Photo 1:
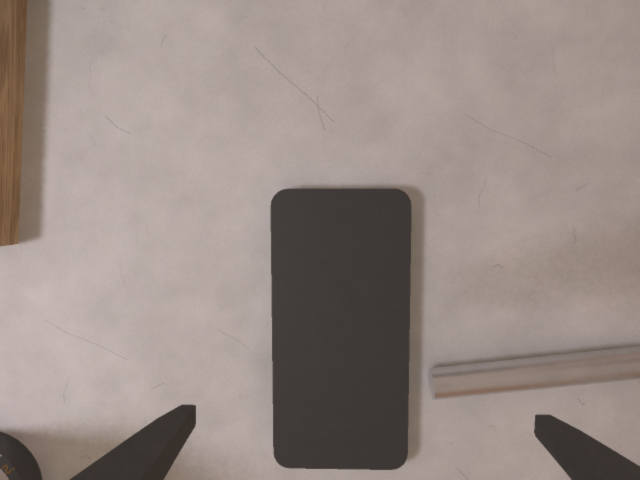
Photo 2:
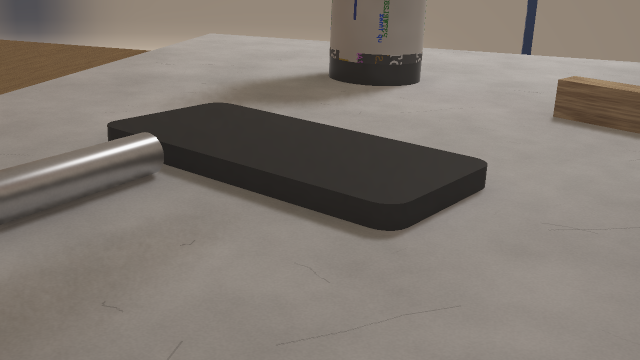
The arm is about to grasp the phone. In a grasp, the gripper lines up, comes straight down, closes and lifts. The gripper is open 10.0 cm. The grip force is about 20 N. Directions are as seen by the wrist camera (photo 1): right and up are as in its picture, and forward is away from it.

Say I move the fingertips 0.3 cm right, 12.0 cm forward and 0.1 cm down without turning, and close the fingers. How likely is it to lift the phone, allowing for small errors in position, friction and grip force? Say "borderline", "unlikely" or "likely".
likely

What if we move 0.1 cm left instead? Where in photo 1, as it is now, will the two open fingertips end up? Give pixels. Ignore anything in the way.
(191, 414) and (529, 423)

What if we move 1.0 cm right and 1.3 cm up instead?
(229, 370) and (568, 379)

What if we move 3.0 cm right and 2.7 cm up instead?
(297, 322) and (637, 330)

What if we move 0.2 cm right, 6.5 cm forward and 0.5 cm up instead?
(240, 345) and (467, 351)

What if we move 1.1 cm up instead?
(196, 376) and (534, 385)

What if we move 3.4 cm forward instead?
(221, 377) and (490, 384)

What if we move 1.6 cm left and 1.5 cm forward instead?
(160, 396) and (463, 405)
